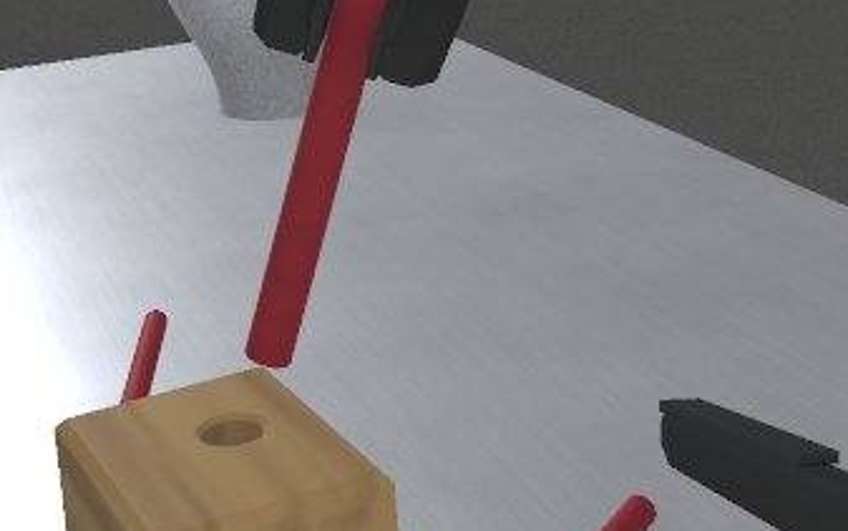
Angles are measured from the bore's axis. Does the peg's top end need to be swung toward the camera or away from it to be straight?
The top end needs to be swung away from the camera.
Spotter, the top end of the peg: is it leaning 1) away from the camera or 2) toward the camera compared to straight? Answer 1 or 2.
2
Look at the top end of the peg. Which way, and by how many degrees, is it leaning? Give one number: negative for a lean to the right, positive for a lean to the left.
-18°
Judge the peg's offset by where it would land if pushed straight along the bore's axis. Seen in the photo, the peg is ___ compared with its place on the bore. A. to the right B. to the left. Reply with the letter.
A
